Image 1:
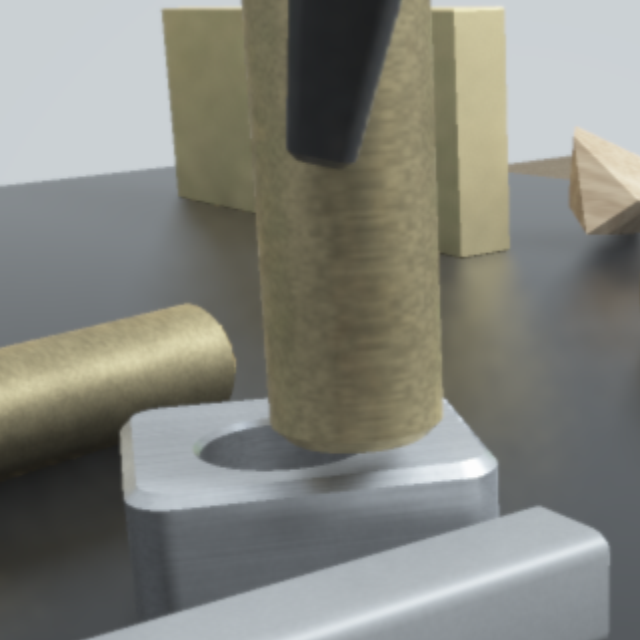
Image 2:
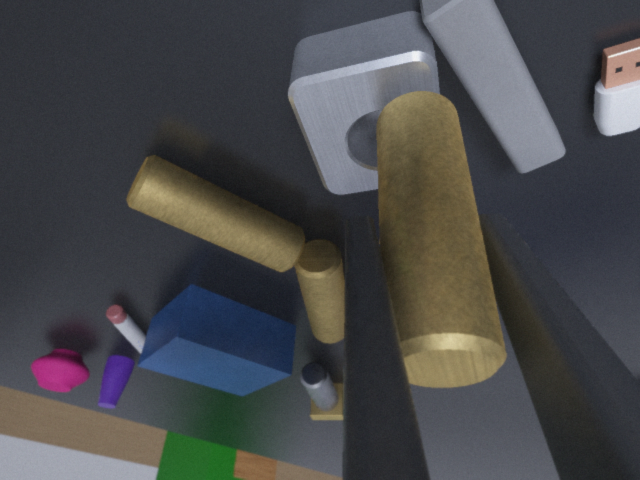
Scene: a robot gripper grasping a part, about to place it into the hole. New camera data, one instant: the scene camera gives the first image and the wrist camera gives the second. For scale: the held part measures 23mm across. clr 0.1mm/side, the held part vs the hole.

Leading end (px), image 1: (357, 431)
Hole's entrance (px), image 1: (283, 441)
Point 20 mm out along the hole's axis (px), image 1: (273, 301)
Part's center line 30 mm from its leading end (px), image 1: (346, 205)
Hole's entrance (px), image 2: (384, 142)
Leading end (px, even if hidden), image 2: (416, 121)
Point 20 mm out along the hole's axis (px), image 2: (386, 188)
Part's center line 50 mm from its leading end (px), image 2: (432, 263)
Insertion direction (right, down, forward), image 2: [0.05, -0.80, 0.60]
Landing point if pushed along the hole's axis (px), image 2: (415, 113)
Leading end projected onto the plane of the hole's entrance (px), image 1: (359, 458)
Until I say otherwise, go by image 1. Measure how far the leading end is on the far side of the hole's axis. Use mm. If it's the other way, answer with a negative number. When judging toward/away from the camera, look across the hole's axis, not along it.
-9.6
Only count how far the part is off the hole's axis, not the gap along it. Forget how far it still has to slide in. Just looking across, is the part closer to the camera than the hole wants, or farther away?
closer
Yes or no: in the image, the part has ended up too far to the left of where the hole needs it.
No
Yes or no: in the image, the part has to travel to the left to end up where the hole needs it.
Yes
